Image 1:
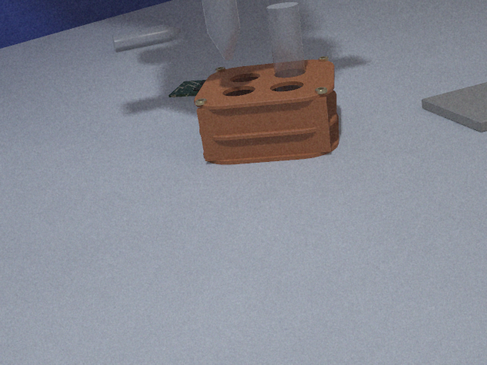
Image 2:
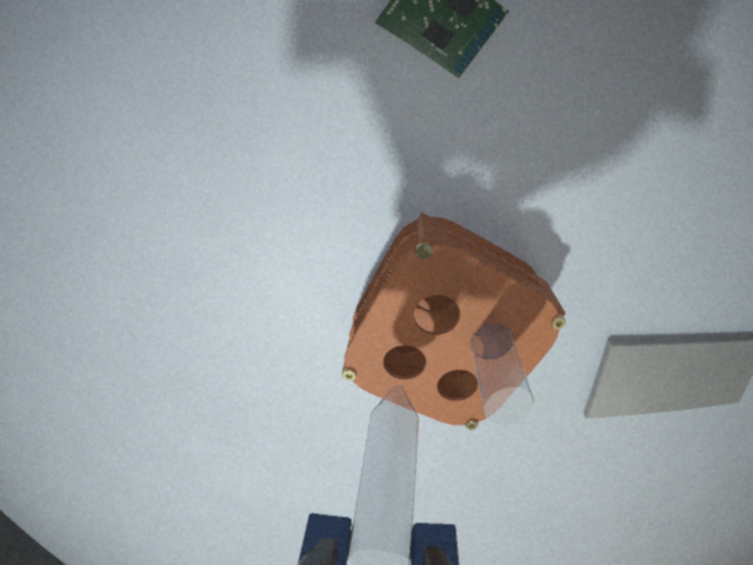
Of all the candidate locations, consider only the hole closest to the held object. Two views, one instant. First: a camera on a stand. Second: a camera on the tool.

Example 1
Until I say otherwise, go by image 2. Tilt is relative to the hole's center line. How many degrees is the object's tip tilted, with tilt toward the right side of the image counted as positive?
2.4°
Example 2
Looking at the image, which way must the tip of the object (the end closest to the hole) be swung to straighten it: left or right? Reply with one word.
left
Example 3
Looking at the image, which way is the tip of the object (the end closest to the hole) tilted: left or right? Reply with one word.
right
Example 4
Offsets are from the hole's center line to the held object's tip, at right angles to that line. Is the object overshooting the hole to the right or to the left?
left
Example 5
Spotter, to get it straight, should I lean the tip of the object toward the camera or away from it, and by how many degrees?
Away from the camera, 4.5°
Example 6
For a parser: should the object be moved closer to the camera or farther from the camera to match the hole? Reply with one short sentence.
It should be moved farther from the camera.
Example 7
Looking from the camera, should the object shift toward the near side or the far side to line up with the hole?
Far side
